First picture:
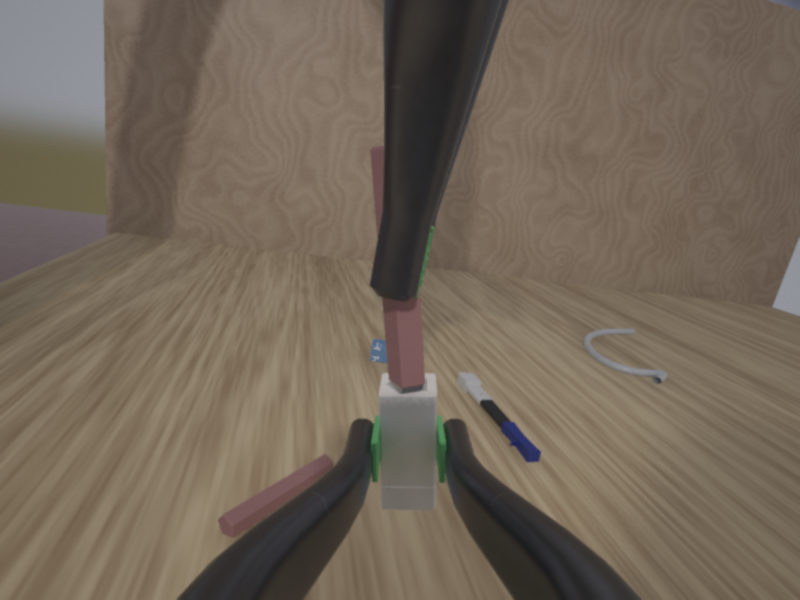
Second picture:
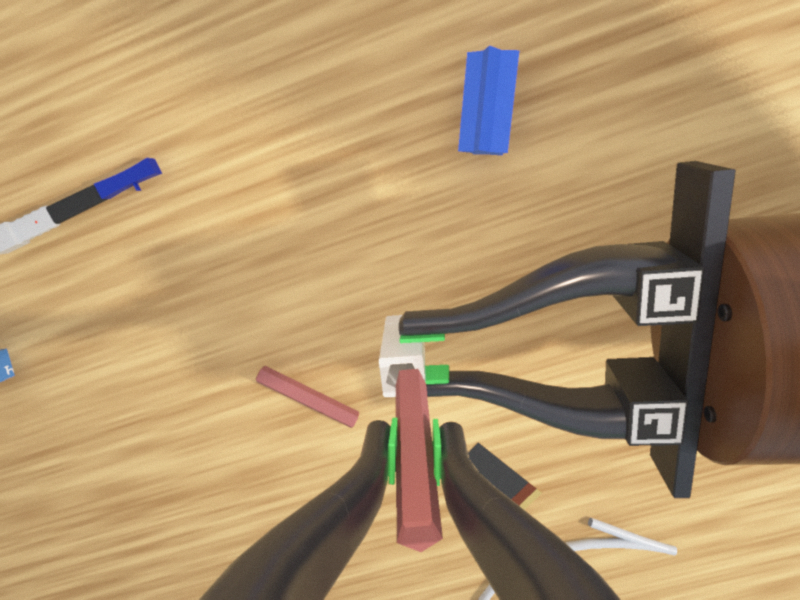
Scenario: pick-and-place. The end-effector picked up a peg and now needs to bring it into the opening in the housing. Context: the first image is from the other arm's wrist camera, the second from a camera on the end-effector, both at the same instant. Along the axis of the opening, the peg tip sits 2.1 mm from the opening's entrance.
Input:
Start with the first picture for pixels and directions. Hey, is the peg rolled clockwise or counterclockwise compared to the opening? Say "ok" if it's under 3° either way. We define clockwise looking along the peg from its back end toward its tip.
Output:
ok
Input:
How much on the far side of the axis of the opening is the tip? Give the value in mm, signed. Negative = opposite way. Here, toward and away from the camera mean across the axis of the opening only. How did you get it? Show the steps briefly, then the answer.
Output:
The first picture: tip at (408, 381), opening at (408, 384)
The second picture: tip at (410, 379), opening at (402, 376)
Let g be the gap along the axis, d the offset away from the first picture's camera, and s the offset to the right in the first picture
s ≈ 0.1 mm
In the first picture it looks 0.8 mm out along the axis: 0.9 g + 0.43 d = 0.8
In the second picture it looks 2.4 mm across the axis (right is positive): -0.99 d - 0.17 s = 2.4
Solving: g = 2.1 mm, d = -2.4 mm
Answer: -2.4
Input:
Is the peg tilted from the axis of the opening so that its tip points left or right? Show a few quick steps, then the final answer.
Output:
Tip at (408, 381)
10 mm back along its center line: (406, 345)
If it were straight, that would be at (408, 344)
The difference has a component of 2.2 px left
At about 3.97 px/mm, that's 2.2 / 3.97 = 0.6 mm
Its back end leans asin(0.6 / 10) = 3° that way, so its tip points right
Answer: Right
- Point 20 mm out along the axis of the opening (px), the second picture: (400, 413)
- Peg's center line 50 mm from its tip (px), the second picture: (417, 507)
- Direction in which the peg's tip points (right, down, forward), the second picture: [-0.01, -0.42, 0.91]
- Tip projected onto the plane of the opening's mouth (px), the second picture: (410, 375)
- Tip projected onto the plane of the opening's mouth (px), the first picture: (408, 388)
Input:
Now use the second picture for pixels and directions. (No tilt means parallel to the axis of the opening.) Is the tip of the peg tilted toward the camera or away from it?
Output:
toward
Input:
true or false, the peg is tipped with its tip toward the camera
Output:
true
